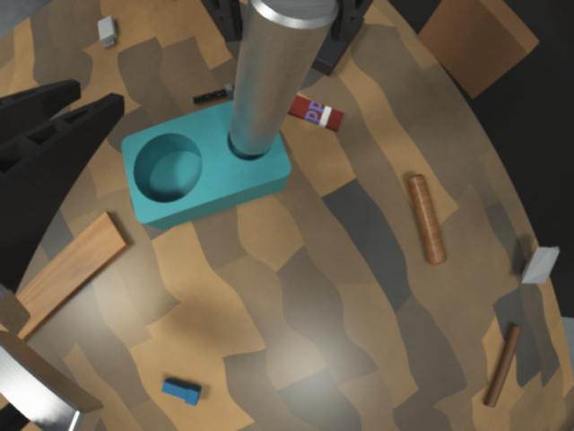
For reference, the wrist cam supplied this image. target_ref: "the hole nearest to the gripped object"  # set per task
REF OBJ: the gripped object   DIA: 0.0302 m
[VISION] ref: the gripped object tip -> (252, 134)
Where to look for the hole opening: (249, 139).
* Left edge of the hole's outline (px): (228, 140)
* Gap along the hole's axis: 12 mm
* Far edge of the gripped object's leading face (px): (251, 117)
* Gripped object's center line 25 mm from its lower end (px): (256, 118)
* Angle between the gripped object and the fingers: 16 degrees
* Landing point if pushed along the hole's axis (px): (252, 141)
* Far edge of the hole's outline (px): (249, 120)
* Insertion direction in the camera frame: [-0.10, 0.16, 0.98]
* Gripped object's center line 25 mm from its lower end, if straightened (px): (252, 117)
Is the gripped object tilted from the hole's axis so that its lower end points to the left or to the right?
Left
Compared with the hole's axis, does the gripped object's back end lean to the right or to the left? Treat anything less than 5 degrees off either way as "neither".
Right
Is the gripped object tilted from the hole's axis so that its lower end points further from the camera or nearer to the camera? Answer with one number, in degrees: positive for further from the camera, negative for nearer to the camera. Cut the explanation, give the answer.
1
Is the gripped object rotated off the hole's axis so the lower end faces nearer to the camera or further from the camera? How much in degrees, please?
Further, 1 degree
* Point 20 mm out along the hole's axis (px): (249, 127)
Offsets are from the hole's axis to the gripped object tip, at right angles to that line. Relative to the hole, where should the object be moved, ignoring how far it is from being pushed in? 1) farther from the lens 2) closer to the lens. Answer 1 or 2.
1
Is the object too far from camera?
No
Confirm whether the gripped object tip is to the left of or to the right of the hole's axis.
Right
